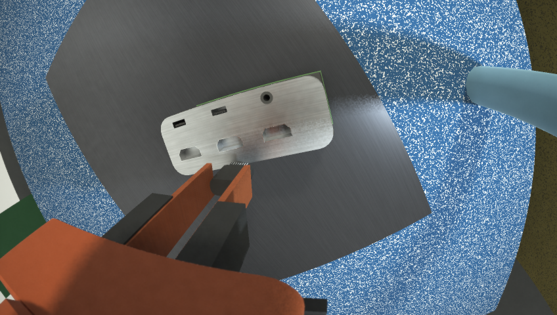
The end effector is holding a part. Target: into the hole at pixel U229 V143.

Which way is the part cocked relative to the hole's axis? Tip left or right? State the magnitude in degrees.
1° right
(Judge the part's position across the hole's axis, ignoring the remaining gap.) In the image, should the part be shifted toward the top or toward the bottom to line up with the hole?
Toward the top
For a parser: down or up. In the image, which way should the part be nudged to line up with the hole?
up
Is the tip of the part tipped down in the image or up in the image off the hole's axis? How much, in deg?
2° up
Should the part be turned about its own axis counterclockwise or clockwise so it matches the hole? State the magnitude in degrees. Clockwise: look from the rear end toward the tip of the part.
14° counterclockwise
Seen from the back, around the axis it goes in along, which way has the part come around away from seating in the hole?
Clockwise
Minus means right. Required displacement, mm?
8.3 mm
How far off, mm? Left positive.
-8.3 mm
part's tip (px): (240, 167)
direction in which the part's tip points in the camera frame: [0.18, -0.37, 0.91]
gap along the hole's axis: 0.5 mm
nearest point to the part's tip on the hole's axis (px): (229, 143)
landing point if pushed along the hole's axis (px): (241, 167)
